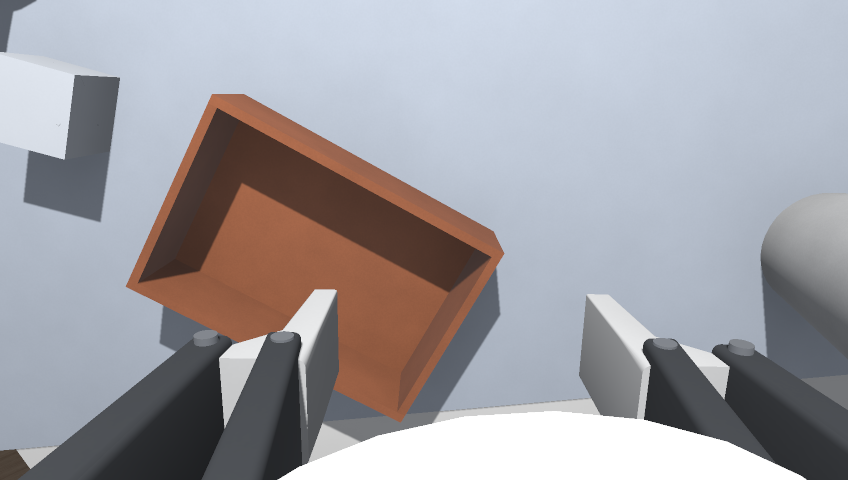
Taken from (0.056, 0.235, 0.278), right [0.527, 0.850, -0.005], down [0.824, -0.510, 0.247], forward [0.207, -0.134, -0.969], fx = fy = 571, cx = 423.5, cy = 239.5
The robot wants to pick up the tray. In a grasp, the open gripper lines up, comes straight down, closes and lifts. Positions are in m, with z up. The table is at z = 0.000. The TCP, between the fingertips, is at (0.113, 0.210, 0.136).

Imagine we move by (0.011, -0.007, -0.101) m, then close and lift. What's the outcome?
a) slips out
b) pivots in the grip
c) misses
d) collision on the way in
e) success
e

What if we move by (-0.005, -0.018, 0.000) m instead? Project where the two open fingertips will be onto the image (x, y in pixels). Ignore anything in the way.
(271, 349) and (513, 354)
